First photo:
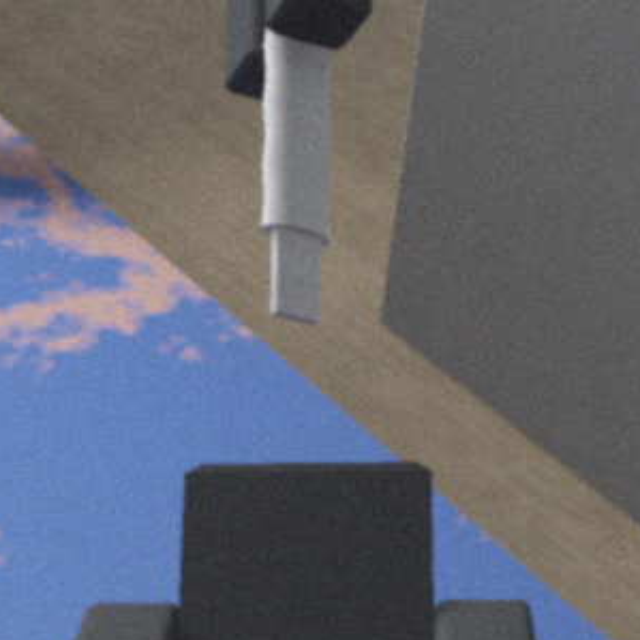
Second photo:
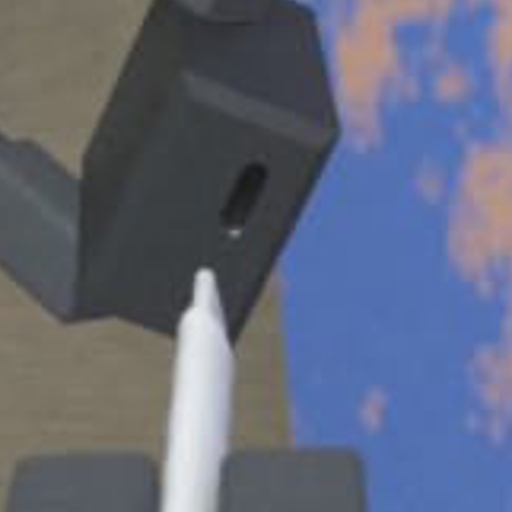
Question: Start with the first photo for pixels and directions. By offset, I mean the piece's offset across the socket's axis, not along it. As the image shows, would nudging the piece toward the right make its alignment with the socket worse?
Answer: Yes
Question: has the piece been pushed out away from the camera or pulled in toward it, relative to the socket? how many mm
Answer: pulled in toward the camera, 3.0 mm
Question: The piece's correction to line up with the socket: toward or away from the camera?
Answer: Away
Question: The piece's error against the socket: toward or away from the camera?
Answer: Toward
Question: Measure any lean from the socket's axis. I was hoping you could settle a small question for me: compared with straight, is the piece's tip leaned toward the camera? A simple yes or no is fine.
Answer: No
